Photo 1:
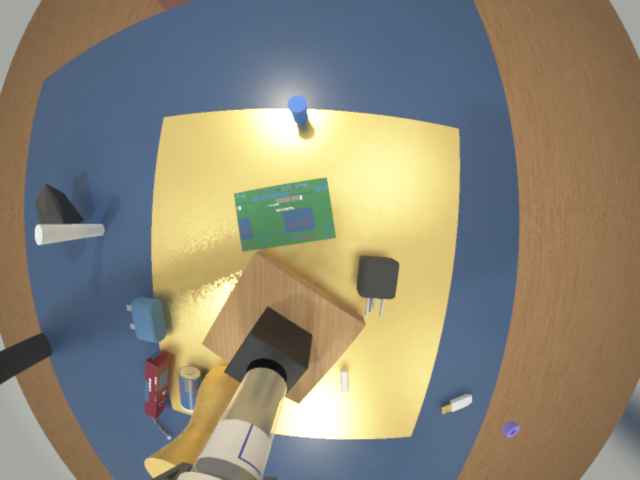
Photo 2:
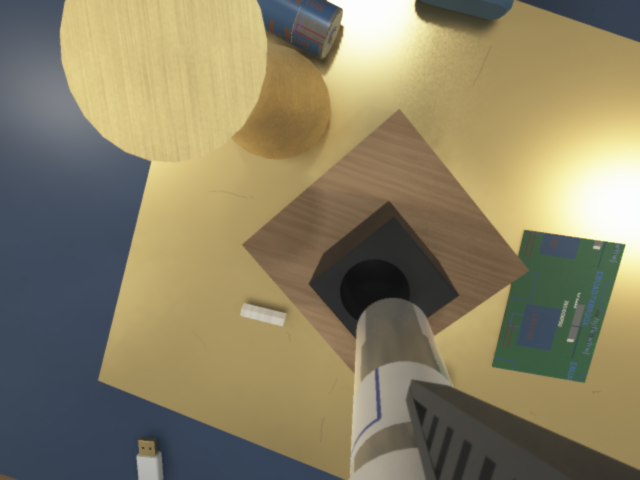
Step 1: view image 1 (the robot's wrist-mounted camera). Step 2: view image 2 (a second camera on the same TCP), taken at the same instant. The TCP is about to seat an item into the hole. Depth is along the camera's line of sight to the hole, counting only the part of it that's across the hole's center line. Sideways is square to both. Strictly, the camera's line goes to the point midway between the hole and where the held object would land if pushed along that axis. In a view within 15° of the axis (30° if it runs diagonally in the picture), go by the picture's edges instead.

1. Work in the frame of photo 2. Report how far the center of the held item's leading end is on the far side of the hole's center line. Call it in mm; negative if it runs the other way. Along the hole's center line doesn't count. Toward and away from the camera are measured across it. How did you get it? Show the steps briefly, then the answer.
Photo 2: tip at (392, 331), hole at (374, 292)
Photo 1: tip at (265, 384), hole at (266, 375)
Let g be the gap along the axis, d the offset away from photo 2's camera, and s the offset to the right in photo 2
s ≈ 6.1 mm
In photo 2 it looks 14.0 mm out along the axis: 0.33 g + 0.94 d - 0.05 s = 14.0
In photo 1 it looks 5.8 mm out along the axis: 0.6 g - 0.54 d - 0.59 s = 5.8
Solving: g = 22.3 mm, d = 7.4 mm
Answer: 7.4
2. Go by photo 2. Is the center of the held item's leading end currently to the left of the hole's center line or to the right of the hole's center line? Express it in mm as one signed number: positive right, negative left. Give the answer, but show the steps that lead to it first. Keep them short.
Tip at (392, 331), hole at (374, 292)
Gap along the axis ≈ 22.2 mm
Pushed straight in, it lands at (390, 308)
Its miss has a component of 14.7 px right
Scale that way ≈ 2.42 px/mm
Offset = 14.7 / 2.42 = 6.1 mm
Answer: 6.1
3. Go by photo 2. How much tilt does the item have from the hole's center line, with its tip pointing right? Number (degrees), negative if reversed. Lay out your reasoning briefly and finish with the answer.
Tip at (392, 331)
50 mm back along its center line: (406, 414)
If it were straight, that would be at (402, 416)
The difference has a component of 4.2 px right
At about 4.07 px/mm, that's 4.2 / 4.07 = 1.0 mm
Its tail end leans asin(1.0 / 50) = 1° that way, so its tip points left
Answer: -1
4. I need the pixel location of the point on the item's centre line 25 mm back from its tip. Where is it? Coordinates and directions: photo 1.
(254, 410)
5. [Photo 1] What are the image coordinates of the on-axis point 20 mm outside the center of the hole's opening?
(259, 392)
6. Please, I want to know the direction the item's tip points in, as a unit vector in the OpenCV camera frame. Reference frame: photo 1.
[0.05, -0.06, 1.00]
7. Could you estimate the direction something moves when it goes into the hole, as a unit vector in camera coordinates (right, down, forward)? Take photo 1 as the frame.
[0.03, -0.08, 1.00]
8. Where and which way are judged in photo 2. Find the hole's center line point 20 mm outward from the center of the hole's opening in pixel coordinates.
(374, 310)
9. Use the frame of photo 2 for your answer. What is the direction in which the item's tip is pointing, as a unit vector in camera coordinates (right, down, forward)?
[0.10, -0.20, 0.97]
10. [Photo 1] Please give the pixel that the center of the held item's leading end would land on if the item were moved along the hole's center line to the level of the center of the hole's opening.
(272, 366)
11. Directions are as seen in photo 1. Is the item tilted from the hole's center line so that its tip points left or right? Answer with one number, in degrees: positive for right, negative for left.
1
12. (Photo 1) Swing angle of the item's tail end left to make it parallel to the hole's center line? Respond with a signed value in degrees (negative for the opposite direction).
-1
